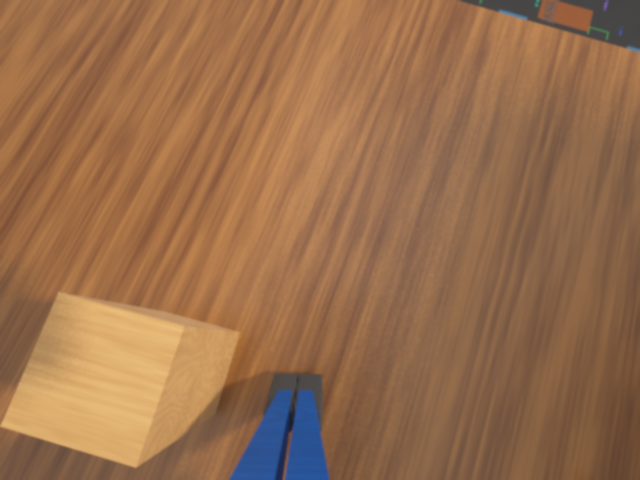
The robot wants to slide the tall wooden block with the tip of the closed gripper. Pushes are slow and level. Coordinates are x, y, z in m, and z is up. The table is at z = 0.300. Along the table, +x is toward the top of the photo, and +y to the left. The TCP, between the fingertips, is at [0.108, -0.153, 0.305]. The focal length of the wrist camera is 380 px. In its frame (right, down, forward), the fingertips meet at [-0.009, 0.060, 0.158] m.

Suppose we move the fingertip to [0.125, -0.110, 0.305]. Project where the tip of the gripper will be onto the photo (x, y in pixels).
[200, 341]

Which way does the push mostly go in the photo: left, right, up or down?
left

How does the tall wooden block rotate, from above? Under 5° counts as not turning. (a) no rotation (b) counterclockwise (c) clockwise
b
